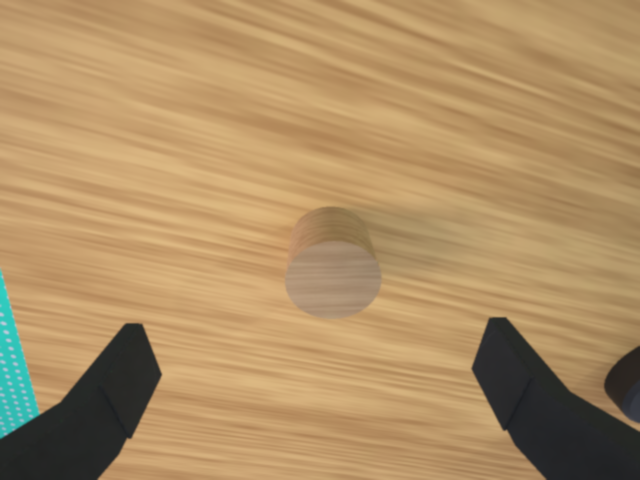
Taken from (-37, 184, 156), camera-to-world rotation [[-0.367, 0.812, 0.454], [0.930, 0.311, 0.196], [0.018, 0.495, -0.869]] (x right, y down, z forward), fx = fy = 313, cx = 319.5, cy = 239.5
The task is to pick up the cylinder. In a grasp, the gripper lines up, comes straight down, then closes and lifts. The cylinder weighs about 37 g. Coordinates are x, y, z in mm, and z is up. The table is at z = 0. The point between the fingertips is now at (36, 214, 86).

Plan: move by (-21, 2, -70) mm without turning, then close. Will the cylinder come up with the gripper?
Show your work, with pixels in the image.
Open fingertips: (228, 206) and (442, 203)
Their height above the table: 16 mm
Way in: clear.
The fingers overlap it by 22 mm from their tips.
They meet a corner or a slope.
That's too steep for friction to hold.
Answer: No

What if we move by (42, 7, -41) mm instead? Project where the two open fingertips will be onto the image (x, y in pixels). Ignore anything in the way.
(195, 342) and (403, 339)

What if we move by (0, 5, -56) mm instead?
(215, 258) and (433, 255)

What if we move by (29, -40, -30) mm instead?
(76, 315) and (325, 310)
